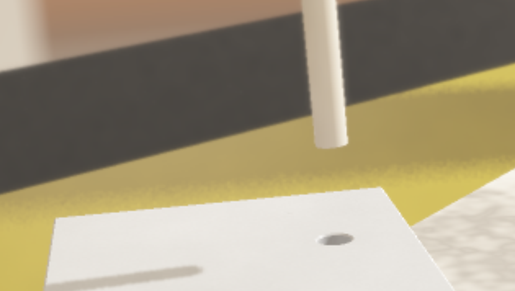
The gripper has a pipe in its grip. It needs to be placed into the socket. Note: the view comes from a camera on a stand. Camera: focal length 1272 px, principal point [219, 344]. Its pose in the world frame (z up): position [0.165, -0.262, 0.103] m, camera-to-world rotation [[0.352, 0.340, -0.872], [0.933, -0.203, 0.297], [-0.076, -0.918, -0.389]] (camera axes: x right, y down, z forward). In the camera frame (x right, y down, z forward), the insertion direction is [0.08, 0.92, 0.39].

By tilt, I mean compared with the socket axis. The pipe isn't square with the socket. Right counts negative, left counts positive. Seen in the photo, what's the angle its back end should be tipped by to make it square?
-3°

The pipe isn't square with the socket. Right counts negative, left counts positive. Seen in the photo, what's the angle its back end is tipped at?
3°

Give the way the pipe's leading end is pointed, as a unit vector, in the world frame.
[0.02, 0.04, -1.00]

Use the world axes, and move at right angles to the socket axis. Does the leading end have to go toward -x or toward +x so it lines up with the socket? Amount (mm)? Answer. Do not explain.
6.7 mm -x

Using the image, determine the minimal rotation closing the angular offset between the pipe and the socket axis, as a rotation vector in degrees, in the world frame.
[-2, 1, 0]

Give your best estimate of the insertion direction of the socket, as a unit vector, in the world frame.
[0.00, 0.00, -1.00]

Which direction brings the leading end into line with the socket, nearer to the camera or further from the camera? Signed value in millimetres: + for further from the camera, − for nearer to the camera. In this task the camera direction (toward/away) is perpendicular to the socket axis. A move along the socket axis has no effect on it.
7.3

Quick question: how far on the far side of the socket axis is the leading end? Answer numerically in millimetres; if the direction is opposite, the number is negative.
-7.3
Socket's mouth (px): [334, 239]
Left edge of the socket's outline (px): [317, 240]
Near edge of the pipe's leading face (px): [331, 148]
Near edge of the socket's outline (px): [334, 244]
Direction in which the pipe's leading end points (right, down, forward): [0.12, 0.91, 0.39]
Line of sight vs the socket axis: 72°
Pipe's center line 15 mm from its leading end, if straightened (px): [328, 64]
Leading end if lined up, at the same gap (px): [330, 134]
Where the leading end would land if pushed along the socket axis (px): [336, 250]
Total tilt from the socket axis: 3°
